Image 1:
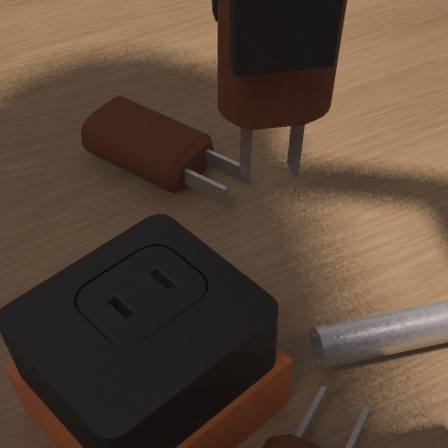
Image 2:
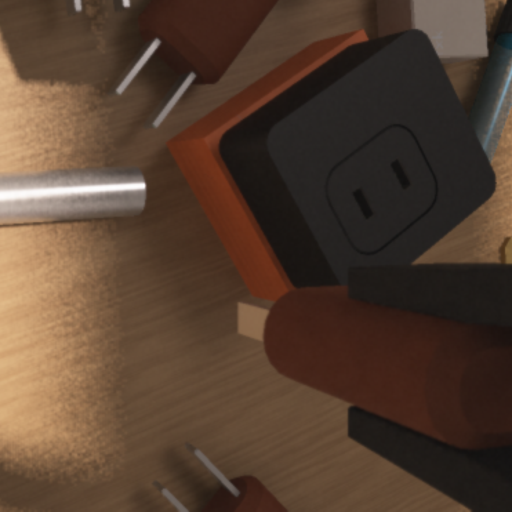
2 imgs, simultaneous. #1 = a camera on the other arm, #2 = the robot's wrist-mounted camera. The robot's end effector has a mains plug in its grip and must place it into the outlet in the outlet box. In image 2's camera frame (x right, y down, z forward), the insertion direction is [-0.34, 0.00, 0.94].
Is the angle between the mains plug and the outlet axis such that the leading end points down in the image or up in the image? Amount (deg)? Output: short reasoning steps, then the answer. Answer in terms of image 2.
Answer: Leading end at (268, 315)
50 mm back along its center line: (444, 365)
If it were straight, that would be at (455, 367)
The difference has a component of 2.1 px up in the image
At about 6.85 px/mm, that's 2.1 / 6.85 = 0.3 mm
Its back end leans asin(0.3 / 50) = 0° that way
Answer: 0°

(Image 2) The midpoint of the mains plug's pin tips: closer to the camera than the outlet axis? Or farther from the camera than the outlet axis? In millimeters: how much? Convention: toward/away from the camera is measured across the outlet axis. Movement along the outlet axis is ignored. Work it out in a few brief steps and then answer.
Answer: Image 2: leading end at (268, 315), outlet at (383, 189)
Image 1: leading end at (268, 172), outlet at (141, 292)
Let g be the gap along the axis, d the offset away from image 2's camera, and s the offset downward in image 2
s ≈ 30.4 mm
In image 2 it looks -22.1 mm out along the axis: 0.64 g + 0.76 d - 0.09 s = -22.1
In image 1 it looks 37.6 mm across the axis (right is positive): -0.99 d + 0.17 s = 37.6
Solving: g = 8.6 mm, d = -32.8 mm
Answer: Closer, 32.8 mm

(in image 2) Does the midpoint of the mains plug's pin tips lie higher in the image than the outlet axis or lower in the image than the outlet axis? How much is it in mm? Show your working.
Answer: Leading end at (268, 315), outlet at (383, 189)
Gap along the axis ≈ 9.0 mm
Pushed straight in, it lands at (245, 309)
Its miss has a component of 135.6 px down in the image
Scale that way ≈ 4.46 px/mm
Offset = 135.6 / 4.46 = 30.4 mm
Answer: Lower, 30.4 mm

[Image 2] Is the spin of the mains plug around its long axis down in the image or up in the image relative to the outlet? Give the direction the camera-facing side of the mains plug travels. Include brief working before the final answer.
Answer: Across its leading end, its midline runs from (268, 300) to (268, 330)
Matched to the outlet, that would run from (260, 302) to (275, 327)
So it's rolled about 32° up in the image
Answer: Up

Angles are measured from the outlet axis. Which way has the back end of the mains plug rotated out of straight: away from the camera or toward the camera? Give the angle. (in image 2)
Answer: Toward the camera, 2°

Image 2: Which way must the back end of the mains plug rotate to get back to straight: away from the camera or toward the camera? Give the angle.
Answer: Away from the camera, 2°
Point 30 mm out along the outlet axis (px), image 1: (124, 198)
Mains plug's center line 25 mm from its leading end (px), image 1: (275, 88)
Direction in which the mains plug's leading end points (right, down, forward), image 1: [-0.03, 0.62, 0.79]
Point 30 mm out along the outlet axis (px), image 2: (487, 190)
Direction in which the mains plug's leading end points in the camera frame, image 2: [-0.31, 0.01, 0.95]
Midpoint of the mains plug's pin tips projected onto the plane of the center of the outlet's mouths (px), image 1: (267, 198)

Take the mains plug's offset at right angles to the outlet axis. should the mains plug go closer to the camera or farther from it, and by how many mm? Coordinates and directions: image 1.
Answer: closer to the camera, 30.0 mm
